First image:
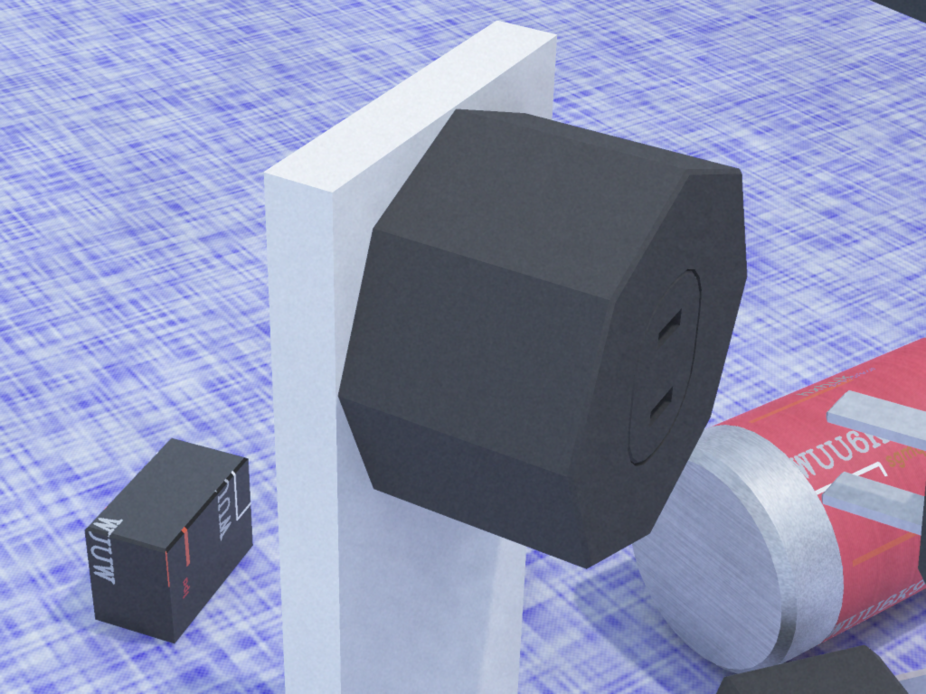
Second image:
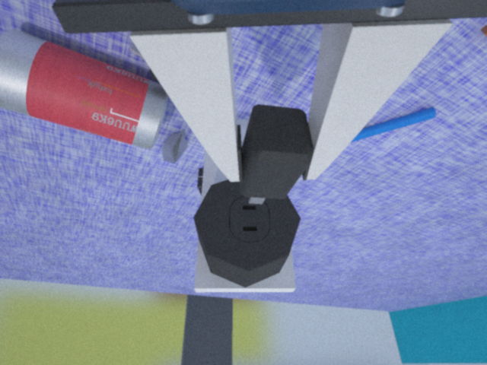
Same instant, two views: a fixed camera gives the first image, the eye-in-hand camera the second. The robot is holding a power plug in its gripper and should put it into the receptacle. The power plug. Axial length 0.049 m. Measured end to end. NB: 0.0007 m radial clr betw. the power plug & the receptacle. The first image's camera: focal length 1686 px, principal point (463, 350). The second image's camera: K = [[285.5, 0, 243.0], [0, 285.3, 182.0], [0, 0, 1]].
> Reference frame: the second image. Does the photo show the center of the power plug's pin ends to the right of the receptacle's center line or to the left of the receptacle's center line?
right
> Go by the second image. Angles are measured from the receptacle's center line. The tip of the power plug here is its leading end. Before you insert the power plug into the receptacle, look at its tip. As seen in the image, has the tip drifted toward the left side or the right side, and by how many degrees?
The left side, 7 degrees
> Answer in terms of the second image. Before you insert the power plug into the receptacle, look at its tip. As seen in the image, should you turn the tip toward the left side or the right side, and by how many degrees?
The right side, 7 degrees
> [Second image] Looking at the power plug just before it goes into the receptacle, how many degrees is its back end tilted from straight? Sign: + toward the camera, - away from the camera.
+5°
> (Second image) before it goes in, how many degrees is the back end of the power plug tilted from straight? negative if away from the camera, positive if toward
+5°
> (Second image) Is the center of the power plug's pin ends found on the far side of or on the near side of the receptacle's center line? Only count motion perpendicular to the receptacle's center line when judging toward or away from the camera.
far side
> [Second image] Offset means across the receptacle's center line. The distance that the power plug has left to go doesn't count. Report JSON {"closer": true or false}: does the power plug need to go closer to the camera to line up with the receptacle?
{"closer": true}
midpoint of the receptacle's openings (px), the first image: (665, 368)
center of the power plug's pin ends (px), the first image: (833, 446)
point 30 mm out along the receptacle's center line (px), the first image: (877, 435)
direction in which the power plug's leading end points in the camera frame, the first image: [-0.81, -0.25, 0.54]
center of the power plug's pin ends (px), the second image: (255, 190)
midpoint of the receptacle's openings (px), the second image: (249, 217)
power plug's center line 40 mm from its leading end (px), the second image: (276, 144)
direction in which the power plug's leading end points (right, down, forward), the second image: [-0.15, 0.44, 0.88]
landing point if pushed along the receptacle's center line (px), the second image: (251, 213)
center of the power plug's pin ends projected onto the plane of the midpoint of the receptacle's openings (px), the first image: (659, 390)
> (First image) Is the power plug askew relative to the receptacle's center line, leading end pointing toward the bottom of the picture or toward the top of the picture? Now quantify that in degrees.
down, 1°
